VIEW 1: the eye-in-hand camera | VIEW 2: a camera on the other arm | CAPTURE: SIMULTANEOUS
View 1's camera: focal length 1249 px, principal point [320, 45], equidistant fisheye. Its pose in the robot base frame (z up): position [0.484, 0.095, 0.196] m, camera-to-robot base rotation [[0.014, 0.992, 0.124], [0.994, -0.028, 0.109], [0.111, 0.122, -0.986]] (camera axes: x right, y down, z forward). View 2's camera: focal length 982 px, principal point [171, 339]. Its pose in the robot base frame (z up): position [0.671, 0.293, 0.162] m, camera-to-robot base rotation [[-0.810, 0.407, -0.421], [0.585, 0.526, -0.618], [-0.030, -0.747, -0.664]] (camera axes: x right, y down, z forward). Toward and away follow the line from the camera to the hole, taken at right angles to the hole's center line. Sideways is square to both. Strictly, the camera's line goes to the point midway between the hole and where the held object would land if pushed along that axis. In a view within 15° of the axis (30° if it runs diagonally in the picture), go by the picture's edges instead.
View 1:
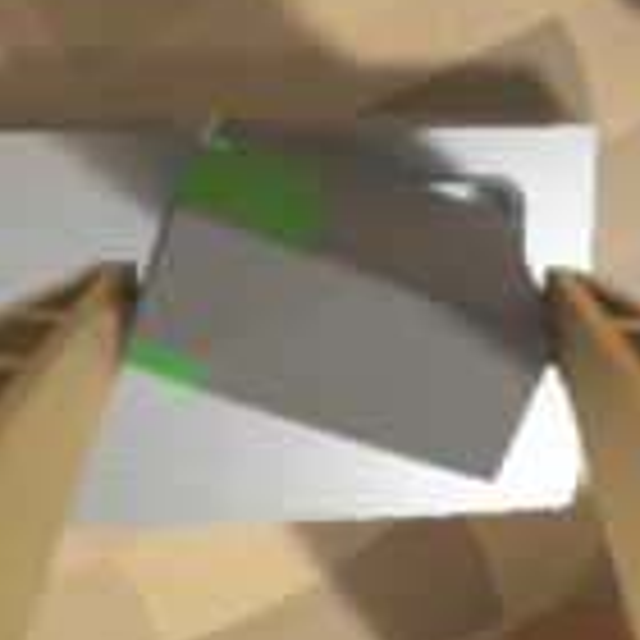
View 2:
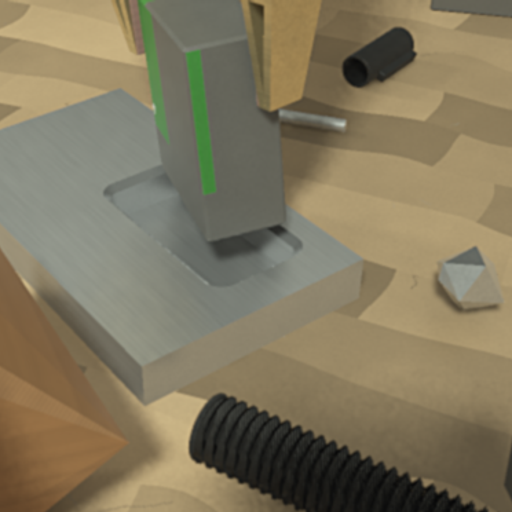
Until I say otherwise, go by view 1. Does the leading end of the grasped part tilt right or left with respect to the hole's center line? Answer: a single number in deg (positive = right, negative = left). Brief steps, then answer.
Leading end at [341, 226]
30 mm back along its center line: [339, 294]
If it were straight, that would be at [371, 287]
The difference has a component of 31.1 px left
At about 7.85 px/mm, that's 31.1 / 7.85 = 4.0 mm
Its back end leans asin(4.0 / 30) = 8° that way, so its leading end points right
So: 8
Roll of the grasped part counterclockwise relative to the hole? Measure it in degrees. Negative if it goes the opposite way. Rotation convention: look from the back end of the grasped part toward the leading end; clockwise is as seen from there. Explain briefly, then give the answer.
Across its leading end, its midline runs from [198, 175] to [481, 274]
Matched to the hole, that would run from [190, 223] to [491, 227]
So it's rolled about 19° clockwise
So: -19
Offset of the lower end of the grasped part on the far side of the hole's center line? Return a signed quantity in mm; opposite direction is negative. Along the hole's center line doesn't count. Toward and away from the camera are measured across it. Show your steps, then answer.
View 1: leading end at [341, 226], hole at [348, 271]
View 2: leading end at [220, 193], hole at [199, 217]
Let g be the gap along the axis, d the offset away from view 1's camera, and s the offset to the right in view 1
s ≈ 1.9 mm
In view 1 it looks -6.7 mm out along the axis: 0.33 g + 0.95 d - 0.01 s = -6.7
In view 2 it looks 6.3 mm out along the axis: 0.82 g - 0.49 d - 0.28 s = 6.3
Solving: g = 3.4 mm, d = -8.2 mm
So: -8.2
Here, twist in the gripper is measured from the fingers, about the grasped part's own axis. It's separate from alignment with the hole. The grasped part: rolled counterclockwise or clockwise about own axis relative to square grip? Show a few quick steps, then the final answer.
Across its leading end, its midline runs from [198, 175] to [481, 274]
Square in the fingers, that would run from [190, 223] to [491, 227]
So it's rolled about 19° clockwise
So: Clockwise
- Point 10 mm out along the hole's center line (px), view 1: [357, 291]
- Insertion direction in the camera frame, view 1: [-0.11, -0.12, 0.99]
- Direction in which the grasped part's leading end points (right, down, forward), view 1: [0.02, -0.15, 0.99]
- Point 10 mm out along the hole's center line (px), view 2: [198, 185]
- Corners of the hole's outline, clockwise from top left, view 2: [105, 190], [182, 160], [301, 247], [218, 285]
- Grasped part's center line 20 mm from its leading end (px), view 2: [212, 123]
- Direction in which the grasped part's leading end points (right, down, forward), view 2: [0.13, 0.80, 0.59]
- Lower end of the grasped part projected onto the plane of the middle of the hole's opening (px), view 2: [220, 204]
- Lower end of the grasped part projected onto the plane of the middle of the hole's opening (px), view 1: [338, 220]
